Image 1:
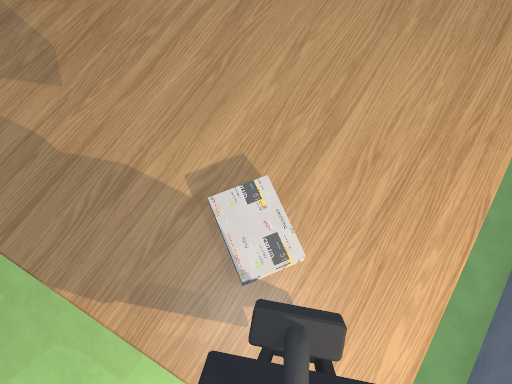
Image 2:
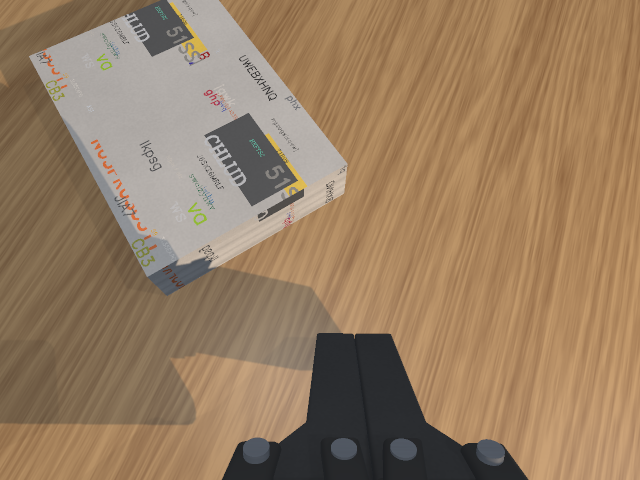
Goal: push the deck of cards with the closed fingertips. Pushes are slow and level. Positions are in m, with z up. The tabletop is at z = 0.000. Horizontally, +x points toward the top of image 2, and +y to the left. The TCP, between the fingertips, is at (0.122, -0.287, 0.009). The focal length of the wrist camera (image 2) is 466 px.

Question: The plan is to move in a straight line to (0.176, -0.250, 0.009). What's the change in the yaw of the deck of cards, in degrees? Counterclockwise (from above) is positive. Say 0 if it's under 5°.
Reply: 0

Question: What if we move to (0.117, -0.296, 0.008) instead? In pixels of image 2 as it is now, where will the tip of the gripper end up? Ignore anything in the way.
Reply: (386, 382)

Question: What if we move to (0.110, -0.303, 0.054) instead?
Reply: (470, 394)

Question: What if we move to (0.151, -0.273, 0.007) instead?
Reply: (303, 261)
